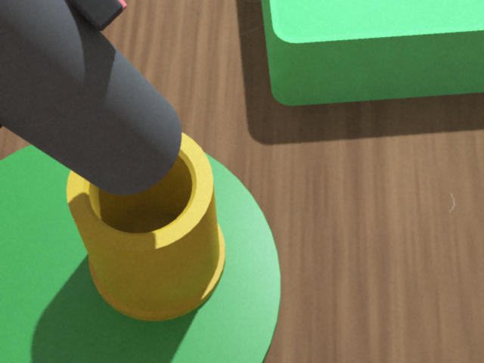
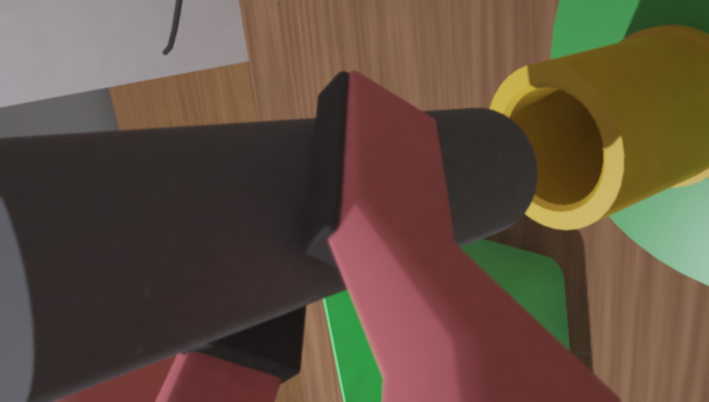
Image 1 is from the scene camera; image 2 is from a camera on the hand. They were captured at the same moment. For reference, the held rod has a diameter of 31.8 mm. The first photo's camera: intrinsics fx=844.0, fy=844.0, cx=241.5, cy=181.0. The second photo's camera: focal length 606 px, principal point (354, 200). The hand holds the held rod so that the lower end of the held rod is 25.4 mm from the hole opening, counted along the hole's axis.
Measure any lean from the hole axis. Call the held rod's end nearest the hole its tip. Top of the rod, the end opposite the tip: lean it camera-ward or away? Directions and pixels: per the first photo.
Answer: Away
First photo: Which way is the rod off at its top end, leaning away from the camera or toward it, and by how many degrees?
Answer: Toward the camera, 7°
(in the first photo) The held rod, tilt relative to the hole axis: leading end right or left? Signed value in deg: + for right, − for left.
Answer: 18
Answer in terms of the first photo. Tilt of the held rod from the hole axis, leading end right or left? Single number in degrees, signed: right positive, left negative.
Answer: 18
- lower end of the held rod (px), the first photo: (129, 142)
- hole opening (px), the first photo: (140, 184)
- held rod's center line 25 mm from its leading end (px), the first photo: (90, 109)
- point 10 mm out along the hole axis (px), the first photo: (135, 168)
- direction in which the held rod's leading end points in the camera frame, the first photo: [0.29, 0.30, 0.91]
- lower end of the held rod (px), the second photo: (477, 171)
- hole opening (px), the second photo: (547, 148)
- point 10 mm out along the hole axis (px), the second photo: (521, 157)
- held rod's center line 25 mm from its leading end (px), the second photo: (419, 184)
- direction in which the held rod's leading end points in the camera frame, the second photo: [0.66, -0.15, 0.74]
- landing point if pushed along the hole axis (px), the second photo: (546, 147)
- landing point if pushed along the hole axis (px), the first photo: (140, 185)
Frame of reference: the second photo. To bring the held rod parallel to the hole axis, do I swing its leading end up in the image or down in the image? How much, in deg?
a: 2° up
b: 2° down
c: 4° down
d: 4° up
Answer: d
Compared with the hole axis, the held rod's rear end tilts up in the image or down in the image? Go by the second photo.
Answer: up
